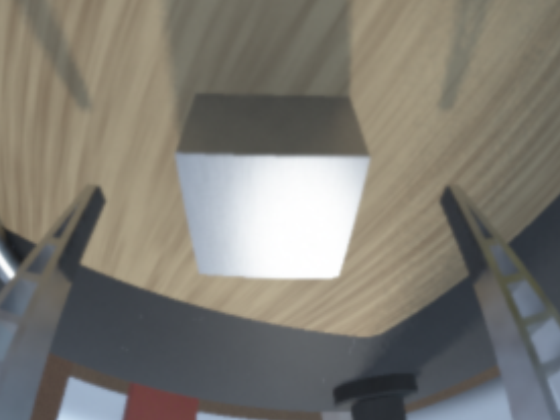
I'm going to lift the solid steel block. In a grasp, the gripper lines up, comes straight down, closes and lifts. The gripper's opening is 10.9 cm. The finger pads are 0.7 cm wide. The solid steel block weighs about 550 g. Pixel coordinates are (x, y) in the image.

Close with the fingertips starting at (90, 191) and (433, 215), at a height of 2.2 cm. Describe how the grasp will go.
It's held firmly, and lifts cleanly.
